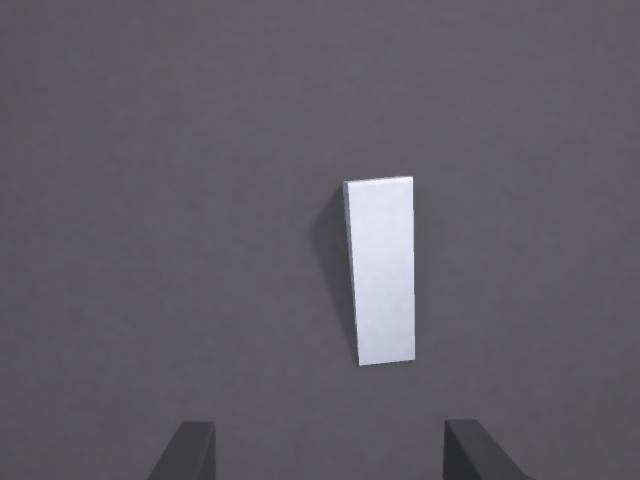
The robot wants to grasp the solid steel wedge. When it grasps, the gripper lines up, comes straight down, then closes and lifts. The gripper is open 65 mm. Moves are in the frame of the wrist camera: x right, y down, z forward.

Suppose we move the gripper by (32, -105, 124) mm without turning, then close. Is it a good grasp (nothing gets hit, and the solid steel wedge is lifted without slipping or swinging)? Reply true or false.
false

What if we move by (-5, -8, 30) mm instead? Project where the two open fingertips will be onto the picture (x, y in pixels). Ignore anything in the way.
(218, 396) and (411, 394)

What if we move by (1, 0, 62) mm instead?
(246, 393) and (411, 391)

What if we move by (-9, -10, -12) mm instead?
(173, 430) and (419, 428)

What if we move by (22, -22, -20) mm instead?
(289, 395) and (547, 393)
